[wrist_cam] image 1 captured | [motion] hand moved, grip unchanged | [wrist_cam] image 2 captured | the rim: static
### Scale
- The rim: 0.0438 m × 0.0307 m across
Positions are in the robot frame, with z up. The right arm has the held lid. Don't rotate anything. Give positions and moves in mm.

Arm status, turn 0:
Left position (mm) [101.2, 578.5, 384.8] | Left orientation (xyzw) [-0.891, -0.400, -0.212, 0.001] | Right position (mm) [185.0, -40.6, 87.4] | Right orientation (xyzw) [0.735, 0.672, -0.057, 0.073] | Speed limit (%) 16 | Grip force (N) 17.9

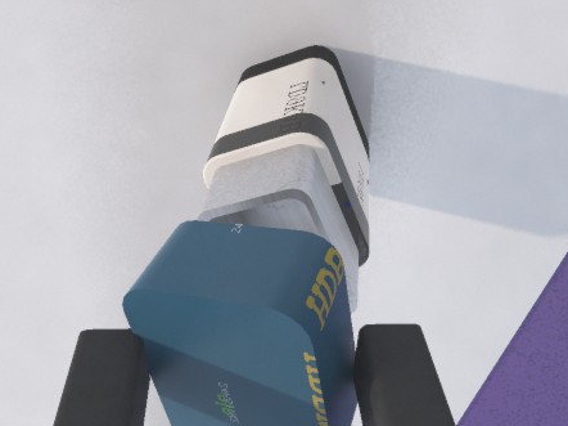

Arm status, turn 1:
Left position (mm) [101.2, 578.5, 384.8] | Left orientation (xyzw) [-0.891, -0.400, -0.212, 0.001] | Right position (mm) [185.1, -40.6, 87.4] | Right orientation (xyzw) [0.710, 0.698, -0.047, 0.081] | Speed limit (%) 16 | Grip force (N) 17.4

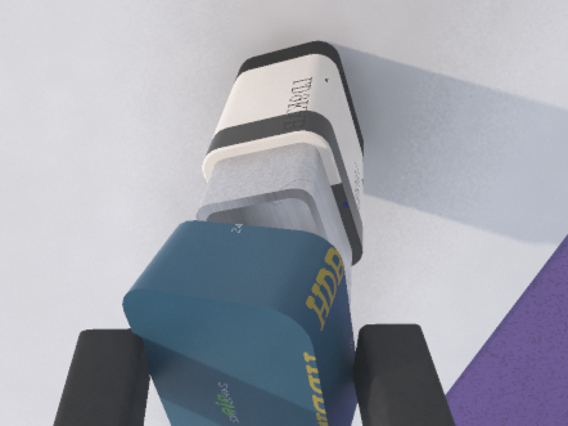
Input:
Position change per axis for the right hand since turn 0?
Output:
[0.1, 0.0, 0.0]

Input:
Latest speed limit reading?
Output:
16%
